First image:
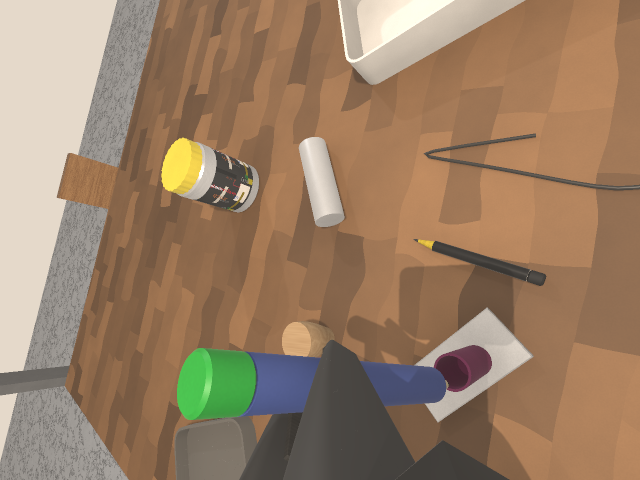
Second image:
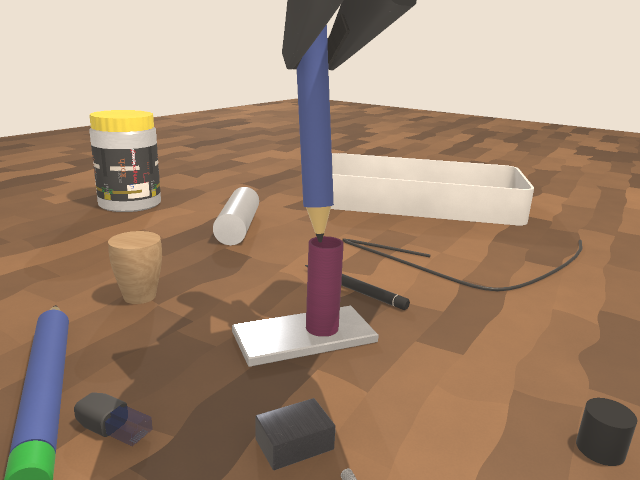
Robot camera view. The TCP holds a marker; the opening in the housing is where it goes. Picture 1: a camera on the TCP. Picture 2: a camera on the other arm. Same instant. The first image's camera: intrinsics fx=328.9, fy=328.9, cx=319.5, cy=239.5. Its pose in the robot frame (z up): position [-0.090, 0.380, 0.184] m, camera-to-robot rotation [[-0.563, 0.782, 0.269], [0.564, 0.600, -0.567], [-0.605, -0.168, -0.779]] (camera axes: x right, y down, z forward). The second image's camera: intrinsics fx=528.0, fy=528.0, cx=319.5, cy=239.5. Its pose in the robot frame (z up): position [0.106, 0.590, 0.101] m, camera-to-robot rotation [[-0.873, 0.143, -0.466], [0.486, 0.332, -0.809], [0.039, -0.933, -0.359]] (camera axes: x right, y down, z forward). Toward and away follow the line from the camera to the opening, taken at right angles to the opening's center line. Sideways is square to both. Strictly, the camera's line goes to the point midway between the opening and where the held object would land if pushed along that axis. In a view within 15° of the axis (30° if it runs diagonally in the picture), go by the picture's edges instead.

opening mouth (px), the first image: [451, 372]
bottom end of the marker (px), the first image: [448, 384]
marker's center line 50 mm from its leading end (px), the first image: [395, 384]
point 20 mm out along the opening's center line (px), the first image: [439, 378]
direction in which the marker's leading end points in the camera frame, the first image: [0.69, 0.29, 0.66]
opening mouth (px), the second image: [326, 242]
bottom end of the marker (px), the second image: [320, 242]
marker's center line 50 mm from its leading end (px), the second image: [315, 145]
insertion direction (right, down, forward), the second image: [-0.04, 0.93, 0.36]
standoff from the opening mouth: 2 mm
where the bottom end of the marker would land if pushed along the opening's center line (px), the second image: [320, 245]
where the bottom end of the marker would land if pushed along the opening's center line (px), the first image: [449, 383]

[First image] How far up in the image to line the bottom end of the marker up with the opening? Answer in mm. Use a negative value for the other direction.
+4

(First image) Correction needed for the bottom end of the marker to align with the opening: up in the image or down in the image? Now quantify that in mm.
up, 4 mm

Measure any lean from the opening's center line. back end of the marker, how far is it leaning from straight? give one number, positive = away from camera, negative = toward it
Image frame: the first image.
+1.9°

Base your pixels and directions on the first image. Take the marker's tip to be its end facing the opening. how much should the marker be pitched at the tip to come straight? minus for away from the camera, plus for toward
-1.9°

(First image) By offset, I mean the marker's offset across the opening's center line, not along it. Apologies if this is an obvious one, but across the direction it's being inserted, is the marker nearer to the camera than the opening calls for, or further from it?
further

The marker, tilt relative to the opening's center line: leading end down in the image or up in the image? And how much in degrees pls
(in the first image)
down, 11.1°

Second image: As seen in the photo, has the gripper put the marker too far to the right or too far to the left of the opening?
It has put it too far to the left.

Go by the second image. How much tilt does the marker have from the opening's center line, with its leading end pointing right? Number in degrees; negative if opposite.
+4.9

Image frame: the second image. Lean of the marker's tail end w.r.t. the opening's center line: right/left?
left
